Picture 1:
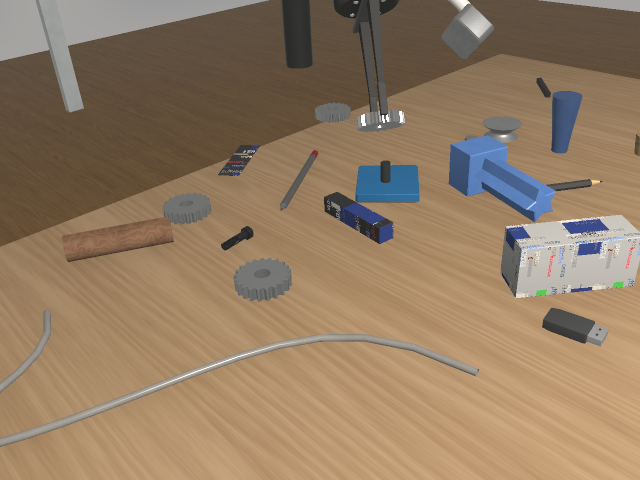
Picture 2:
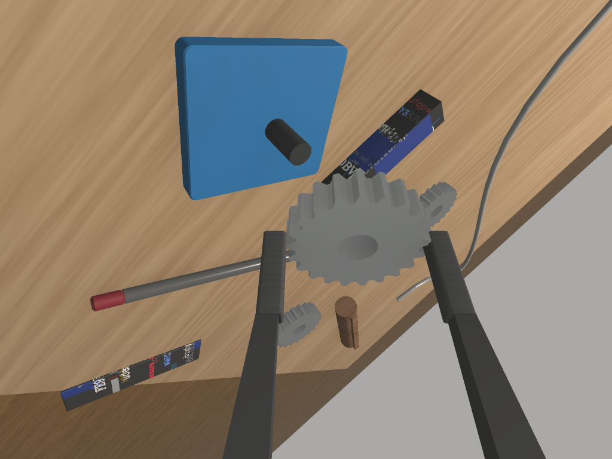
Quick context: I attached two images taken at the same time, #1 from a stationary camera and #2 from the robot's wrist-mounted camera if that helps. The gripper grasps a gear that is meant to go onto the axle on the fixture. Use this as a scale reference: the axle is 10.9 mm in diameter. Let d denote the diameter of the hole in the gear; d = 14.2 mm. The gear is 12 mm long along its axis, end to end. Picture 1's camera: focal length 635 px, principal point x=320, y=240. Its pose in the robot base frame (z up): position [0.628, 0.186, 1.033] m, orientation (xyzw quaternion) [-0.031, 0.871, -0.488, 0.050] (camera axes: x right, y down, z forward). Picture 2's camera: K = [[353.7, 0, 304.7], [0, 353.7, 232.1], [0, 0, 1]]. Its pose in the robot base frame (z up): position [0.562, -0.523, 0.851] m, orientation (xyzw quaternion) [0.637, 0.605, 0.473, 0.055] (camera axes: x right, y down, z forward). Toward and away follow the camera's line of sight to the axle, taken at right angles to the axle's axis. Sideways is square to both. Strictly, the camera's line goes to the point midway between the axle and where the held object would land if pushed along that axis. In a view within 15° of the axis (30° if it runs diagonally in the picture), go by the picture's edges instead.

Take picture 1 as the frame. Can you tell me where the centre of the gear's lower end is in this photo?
x=380, y=126
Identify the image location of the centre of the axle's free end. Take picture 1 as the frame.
x=385, y=162
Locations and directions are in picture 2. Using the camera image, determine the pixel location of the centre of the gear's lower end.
x=354, y=223
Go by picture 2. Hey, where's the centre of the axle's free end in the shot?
x=300, y=154
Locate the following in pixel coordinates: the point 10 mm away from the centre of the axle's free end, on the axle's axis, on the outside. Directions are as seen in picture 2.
x=313, y=167
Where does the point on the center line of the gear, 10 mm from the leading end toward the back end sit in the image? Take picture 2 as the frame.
x=357, y=244
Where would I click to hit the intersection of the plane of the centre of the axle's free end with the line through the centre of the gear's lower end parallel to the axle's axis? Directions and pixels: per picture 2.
x=297, y=164
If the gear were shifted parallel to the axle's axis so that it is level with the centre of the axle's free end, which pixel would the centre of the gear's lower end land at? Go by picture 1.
x=381, y=162
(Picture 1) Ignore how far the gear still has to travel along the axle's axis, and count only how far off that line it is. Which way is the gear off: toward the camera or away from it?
Away from the camera, 1 mm.
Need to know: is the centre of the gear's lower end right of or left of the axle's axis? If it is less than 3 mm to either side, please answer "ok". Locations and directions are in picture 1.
left
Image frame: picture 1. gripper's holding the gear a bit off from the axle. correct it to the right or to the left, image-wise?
to the right
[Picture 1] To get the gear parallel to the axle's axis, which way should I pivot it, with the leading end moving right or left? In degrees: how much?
5.9° left
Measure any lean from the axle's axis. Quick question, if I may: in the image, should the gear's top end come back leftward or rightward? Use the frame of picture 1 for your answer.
It should come back 5.9° rightward.
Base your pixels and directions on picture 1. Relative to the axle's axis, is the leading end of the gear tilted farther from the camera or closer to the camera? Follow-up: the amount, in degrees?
32.0° closer
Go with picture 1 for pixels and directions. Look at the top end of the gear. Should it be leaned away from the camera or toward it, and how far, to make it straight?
Toward the camera, 32.0 degrees
